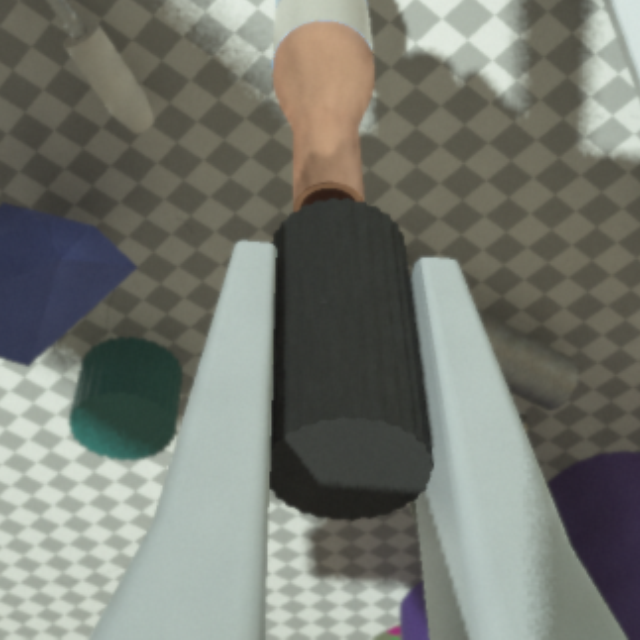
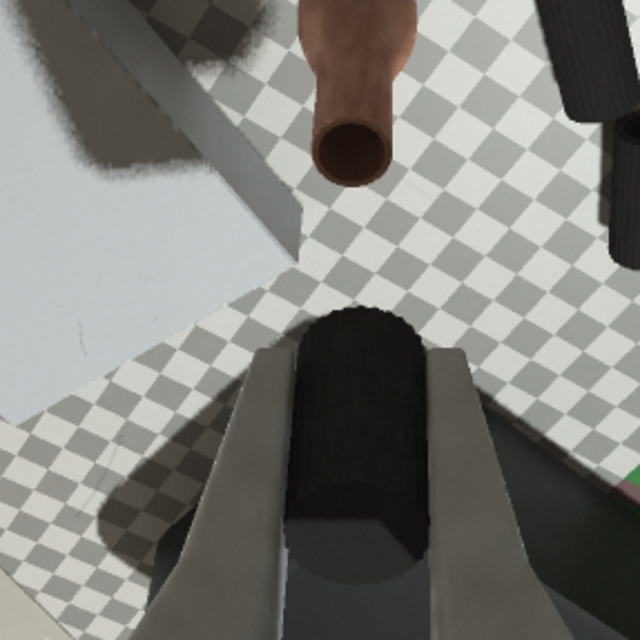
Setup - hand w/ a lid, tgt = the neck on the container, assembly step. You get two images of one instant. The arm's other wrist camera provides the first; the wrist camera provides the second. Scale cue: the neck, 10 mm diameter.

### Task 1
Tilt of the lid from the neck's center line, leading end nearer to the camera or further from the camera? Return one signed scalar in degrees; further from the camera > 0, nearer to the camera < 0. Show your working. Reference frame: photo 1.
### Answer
If it were straight, the lid would be seen about 42° from end-on
It's seen about 42° from end-on
Its back end leans 42 - 42 = 0°
So: 0
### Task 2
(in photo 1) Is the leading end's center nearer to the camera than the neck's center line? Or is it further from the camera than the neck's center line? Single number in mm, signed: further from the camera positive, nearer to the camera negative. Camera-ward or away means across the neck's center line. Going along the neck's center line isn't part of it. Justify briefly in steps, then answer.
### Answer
Photo 1: leading end at [337, 250], neck at [329, 211]
Photo 2: leading end at [361, 357], neck at [351, 153]
Let g be the gap along the axis, d the offset away from photo 1's camera, and s the offset to the right in photo 1
s ≈ 0.9 mm
In photo 1 it looks 4.4 mm out along the axis: 0.64 g + 0.77 d = 4.4
In photo 2 it looks 23.2 mm out along the axis: 0.51 g - 0.84 d + 0.2 s = 23.2
Solving: g = 23.0 mm, d = -13.4 mm
So: -13.4
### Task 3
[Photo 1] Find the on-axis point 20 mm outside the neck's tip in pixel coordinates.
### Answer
[333, 315]
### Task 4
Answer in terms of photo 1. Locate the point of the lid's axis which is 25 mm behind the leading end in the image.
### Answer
[346, 437]
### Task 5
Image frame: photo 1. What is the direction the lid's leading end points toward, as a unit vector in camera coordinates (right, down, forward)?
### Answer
[0.01, -0.61, 0.80]
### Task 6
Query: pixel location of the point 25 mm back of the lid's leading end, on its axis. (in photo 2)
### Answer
[357, 509]
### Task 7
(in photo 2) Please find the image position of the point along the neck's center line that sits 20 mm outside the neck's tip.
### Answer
[347, 245]
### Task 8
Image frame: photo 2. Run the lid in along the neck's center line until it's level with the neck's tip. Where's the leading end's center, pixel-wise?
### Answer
[364, 244]
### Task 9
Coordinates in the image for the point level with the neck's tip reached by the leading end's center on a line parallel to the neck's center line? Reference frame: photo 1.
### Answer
[332, 130]
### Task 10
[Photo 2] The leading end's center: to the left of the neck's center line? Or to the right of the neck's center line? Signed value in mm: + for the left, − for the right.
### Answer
-2.0
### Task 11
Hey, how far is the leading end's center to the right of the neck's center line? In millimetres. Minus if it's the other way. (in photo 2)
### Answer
2.0
